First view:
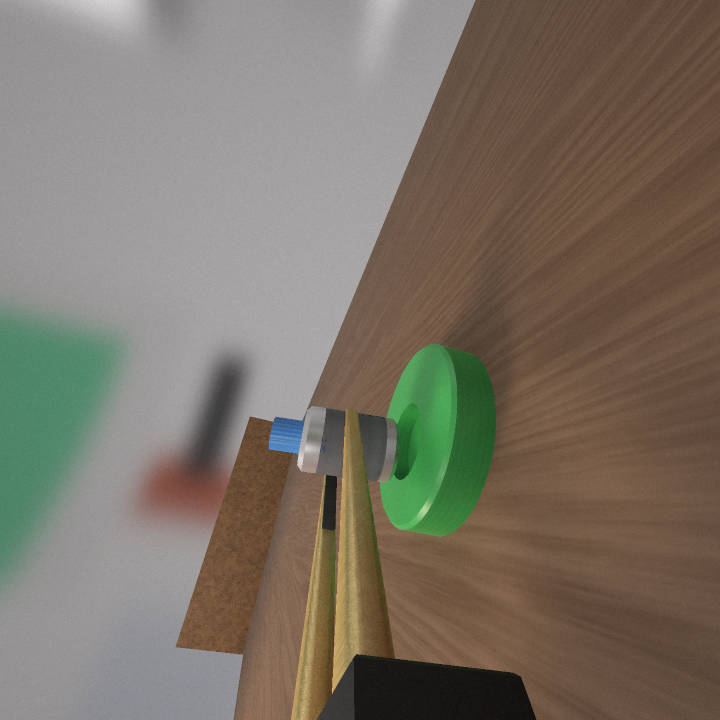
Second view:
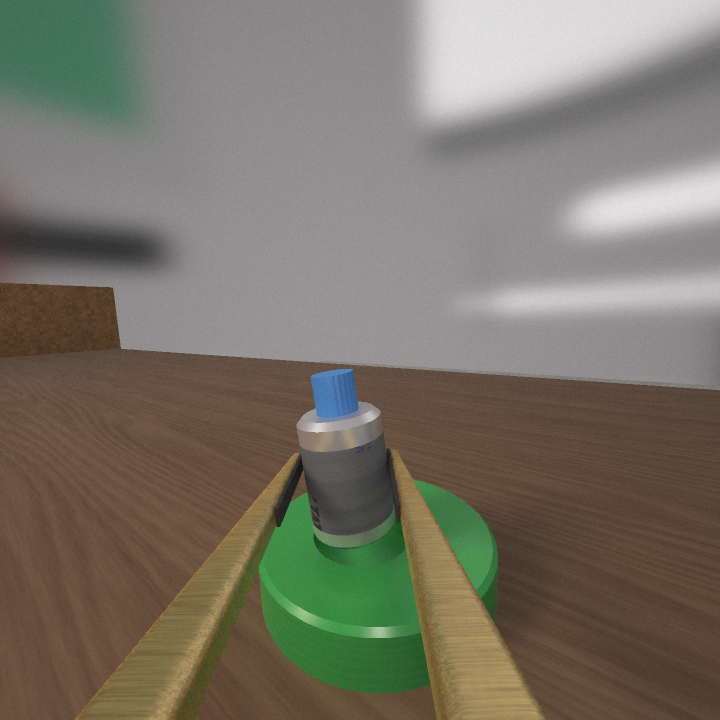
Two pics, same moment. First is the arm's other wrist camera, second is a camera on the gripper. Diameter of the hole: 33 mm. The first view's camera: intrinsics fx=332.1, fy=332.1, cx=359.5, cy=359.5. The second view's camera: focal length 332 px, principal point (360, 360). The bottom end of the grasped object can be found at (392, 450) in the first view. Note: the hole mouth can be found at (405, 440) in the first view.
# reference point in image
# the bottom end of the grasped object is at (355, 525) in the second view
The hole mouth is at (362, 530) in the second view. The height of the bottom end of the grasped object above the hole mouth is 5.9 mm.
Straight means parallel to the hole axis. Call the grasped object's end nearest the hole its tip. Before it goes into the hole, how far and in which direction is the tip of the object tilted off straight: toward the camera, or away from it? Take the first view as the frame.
4° toward the camera
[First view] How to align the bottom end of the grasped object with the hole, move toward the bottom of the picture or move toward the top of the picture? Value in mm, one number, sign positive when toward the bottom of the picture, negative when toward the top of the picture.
-5
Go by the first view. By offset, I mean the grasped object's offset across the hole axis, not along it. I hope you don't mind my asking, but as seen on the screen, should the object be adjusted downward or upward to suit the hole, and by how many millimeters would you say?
Upward, 5 mm
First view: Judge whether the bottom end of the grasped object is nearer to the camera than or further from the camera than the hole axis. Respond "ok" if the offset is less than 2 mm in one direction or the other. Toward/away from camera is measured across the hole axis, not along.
Nearer
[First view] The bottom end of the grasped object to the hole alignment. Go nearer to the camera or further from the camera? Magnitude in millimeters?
Further, 4 mm
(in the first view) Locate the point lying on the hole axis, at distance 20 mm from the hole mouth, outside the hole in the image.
(361, 430)
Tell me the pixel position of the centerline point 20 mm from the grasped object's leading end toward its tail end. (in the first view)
(345, 443)
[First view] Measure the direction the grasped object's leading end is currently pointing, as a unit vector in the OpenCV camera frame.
[0.98, 0.17, 0.10]
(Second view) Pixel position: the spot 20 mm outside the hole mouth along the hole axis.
(360, 474)
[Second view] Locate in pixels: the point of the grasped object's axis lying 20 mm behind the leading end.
(346, 466)
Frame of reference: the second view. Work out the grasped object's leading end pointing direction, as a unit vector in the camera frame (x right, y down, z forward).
[0.14, 0.98, 0.11]
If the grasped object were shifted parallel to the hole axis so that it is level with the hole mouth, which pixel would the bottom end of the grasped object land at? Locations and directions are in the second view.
(356, 542)
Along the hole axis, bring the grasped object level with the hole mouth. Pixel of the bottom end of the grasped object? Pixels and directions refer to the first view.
(405, 453)
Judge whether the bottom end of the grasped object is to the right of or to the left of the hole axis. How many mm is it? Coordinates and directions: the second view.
Left, 2 mm
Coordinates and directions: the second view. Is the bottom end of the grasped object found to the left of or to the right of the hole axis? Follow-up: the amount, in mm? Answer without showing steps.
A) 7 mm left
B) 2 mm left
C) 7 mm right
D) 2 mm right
B
